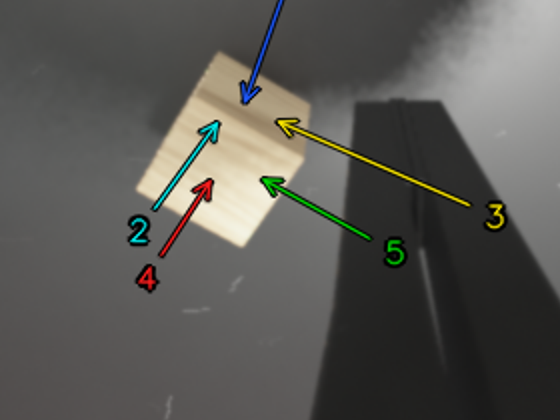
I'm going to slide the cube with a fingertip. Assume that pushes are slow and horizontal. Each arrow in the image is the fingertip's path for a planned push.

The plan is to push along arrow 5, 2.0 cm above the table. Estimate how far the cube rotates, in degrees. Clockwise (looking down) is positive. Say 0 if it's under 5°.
0
